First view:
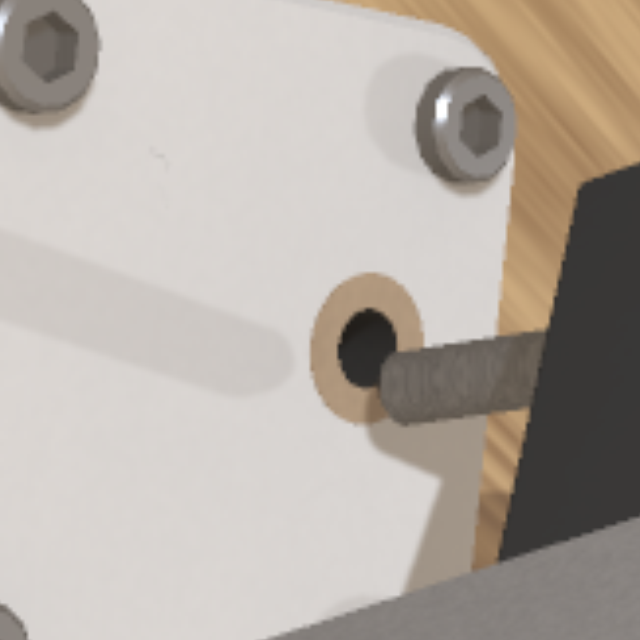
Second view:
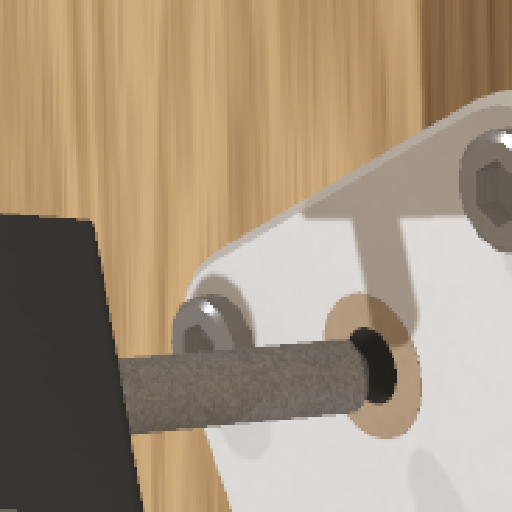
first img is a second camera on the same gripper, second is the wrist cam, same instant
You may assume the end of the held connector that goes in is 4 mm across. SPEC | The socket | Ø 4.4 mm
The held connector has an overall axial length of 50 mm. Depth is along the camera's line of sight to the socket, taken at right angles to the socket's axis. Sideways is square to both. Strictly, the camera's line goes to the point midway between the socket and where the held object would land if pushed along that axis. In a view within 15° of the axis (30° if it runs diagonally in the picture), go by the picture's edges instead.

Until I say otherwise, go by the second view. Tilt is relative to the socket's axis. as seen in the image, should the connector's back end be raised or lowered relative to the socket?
it should be lowered.
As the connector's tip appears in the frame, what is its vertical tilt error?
Tip tilted down
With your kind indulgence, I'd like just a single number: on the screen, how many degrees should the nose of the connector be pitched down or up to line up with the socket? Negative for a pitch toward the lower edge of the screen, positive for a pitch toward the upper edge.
+8°
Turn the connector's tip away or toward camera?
away
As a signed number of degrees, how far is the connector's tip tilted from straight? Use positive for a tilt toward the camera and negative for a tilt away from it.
+13°
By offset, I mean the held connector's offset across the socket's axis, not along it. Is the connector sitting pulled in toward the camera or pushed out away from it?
Pulled in toward the camera, 2.1 mm.
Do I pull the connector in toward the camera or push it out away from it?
Push it out away from the camera, 2.1 mm.
